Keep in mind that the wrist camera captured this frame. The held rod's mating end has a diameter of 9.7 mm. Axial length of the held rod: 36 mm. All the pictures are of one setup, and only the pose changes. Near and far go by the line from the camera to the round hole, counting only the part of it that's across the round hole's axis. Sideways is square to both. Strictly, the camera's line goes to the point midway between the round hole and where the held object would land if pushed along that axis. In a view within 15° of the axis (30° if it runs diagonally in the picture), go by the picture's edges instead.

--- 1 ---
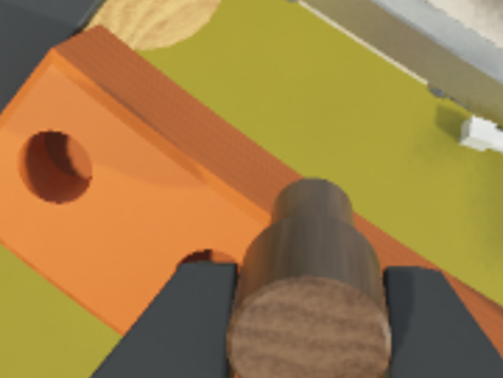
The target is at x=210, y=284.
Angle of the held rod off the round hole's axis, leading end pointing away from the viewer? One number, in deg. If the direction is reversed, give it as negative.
-2
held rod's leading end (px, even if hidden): x=312, y=211
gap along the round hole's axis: 5 mm

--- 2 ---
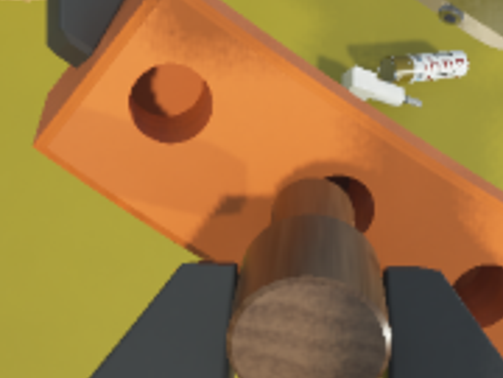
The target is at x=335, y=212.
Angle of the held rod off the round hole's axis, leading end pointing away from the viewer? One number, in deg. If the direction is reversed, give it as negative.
6
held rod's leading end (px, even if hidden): x=312, y=211
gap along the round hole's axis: 3 mm

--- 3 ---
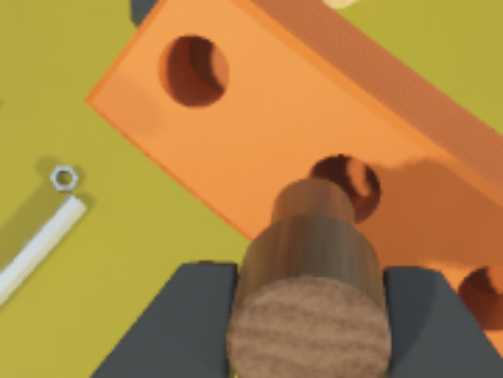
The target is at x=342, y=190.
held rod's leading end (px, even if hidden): x=312, y=211
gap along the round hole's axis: 9 mm
